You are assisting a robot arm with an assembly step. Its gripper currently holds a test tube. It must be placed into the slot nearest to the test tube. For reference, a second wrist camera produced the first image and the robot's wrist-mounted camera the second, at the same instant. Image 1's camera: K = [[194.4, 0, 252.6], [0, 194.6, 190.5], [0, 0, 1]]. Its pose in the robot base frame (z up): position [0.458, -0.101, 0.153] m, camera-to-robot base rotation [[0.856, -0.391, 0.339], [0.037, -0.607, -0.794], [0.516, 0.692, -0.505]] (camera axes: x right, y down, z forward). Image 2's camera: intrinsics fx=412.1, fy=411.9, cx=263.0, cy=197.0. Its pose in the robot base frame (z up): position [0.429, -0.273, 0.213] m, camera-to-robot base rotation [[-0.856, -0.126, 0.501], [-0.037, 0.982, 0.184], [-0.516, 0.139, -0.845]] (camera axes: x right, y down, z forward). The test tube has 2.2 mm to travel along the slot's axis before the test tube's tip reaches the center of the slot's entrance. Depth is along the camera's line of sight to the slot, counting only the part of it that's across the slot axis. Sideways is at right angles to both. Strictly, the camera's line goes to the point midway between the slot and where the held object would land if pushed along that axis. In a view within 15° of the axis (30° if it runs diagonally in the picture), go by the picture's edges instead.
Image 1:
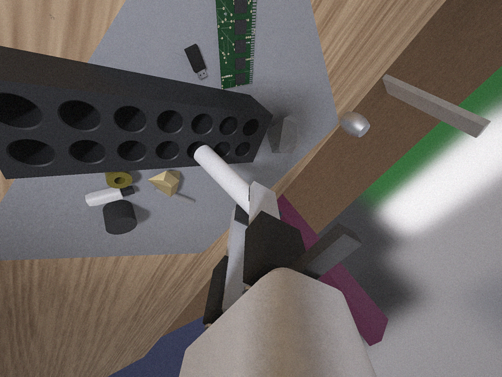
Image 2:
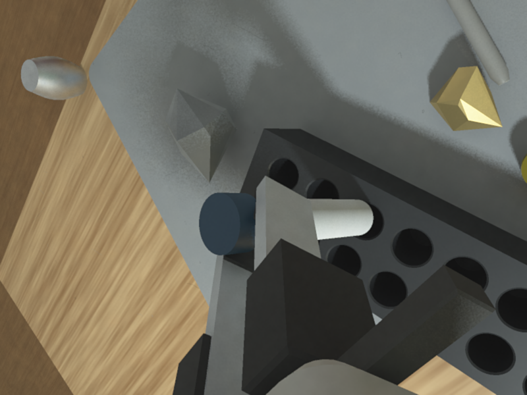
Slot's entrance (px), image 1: (197, 150)
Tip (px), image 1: (201, 152)
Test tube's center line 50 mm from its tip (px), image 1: (236, 187)
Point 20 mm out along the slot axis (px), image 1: (205, 163)
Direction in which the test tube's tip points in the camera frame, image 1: [-0.68, -0.66, 0.32]
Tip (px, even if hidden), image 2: (357, 217)
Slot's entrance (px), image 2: (364, 221)
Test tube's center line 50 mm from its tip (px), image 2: (297, 220)
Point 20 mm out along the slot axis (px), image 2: (351, 228)
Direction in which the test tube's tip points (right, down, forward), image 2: [0.68, 0.01, 0.73]
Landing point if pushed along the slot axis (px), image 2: (359, 216)
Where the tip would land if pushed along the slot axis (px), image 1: (200, 151)

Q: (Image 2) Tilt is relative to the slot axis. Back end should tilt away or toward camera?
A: toward

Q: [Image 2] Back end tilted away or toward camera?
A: away

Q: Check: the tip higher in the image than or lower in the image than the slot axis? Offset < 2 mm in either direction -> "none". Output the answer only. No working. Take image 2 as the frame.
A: Higher

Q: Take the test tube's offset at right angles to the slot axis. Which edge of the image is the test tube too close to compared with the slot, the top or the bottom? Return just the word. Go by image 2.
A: top

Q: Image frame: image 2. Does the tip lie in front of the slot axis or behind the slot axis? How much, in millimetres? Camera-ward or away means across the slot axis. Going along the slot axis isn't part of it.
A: Behind, 1 mm

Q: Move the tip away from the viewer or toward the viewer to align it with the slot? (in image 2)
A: Toward

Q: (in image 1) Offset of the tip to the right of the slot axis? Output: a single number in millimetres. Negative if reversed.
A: 2

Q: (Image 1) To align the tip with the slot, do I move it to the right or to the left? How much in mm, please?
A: Left, 2 mm

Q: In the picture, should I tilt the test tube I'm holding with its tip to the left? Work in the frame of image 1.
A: No
